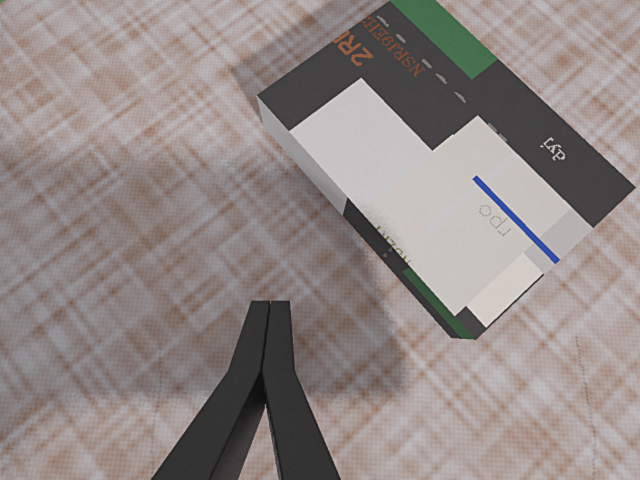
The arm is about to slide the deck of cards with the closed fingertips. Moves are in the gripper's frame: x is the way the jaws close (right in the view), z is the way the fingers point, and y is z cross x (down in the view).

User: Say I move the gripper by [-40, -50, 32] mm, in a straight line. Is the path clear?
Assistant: Yes.

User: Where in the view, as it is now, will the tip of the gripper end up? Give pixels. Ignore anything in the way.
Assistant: [104, 76]

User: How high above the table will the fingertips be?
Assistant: 24 mm

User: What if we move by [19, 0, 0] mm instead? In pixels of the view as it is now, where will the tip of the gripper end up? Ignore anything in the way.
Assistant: [347, 320]

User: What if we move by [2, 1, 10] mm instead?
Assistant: [282, 294]

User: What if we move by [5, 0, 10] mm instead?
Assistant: [292, 293]

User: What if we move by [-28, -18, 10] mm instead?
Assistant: [156, 238]
